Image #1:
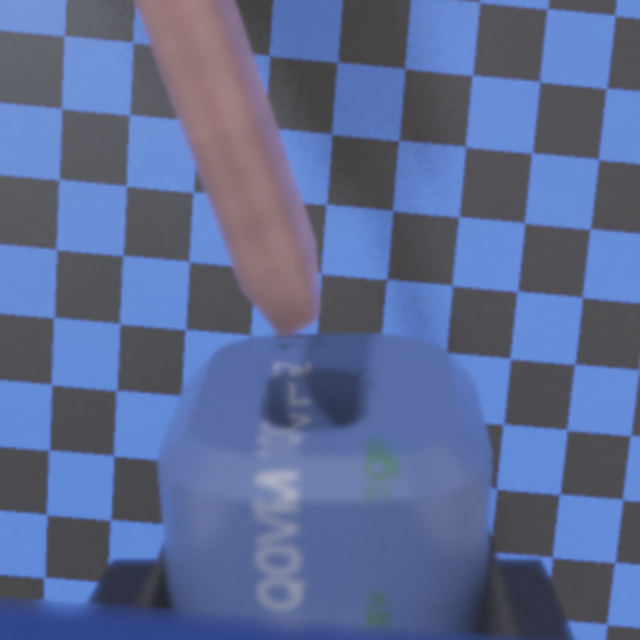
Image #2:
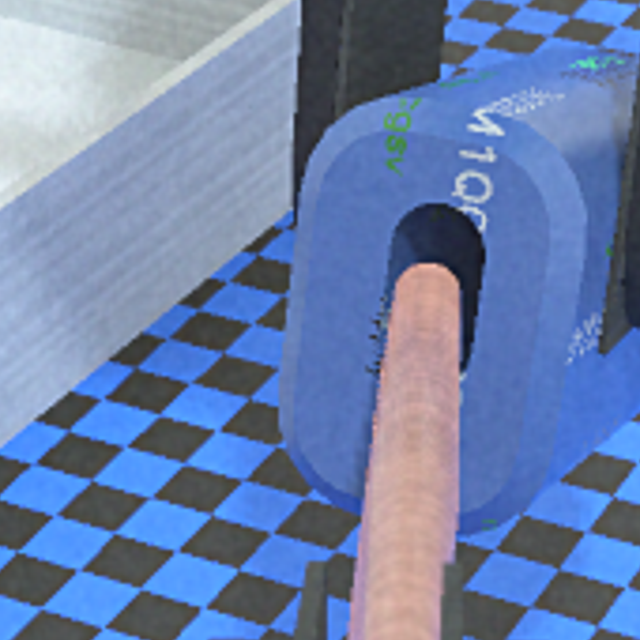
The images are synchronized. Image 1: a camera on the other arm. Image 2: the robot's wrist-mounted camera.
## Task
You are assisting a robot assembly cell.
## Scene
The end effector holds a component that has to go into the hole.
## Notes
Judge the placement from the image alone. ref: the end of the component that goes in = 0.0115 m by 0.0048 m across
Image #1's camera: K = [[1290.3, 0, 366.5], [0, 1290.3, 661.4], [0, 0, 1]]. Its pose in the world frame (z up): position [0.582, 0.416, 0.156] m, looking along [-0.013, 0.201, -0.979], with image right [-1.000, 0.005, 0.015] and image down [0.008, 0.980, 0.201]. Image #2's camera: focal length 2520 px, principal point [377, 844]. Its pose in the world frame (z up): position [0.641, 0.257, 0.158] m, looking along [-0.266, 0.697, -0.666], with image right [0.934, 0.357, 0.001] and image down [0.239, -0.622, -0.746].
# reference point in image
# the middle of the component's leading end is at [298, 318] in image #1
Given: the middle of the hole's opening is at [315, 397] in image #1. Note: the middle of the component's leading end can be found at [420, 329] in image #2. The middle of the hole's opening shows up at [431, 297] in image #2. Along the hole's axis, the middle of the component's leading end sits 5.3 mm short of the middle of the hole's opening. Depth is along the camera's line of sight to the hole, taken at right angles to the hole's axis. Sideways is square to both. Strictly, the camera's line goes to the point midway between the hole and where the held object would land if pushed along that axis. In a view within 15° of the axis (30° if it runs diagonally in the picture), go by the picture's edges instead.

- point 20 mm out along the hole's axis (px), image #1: [309, 91]
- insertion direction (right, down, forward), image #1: [0.00, 0.87, 0.50]
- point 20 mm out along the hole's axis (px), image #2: [337, 347]
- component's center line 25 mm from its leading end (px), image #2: [413, 420]
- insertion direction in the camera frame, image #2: [0.34, -0.36, 0.87]
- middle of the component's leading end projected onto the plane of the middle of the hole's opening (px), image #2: [443, 316]
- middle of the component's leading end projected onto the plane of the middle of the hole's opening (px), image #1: [300, 392]

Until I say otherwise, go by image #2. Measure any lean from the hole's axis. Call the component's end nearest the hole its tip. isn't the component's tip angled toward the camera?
no

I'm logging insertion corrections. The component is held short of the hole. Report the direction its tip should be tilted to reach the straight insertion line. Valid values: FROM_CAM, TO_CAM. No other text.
TO_CAM

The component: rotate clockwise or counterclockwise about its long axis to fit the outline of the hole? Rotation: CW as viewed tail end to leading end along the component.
counterclockwise

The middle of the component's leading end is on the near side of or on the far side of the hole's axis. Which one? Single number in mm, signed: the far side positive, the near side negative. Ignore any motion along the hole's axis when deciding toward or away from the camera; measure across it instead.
-0.2
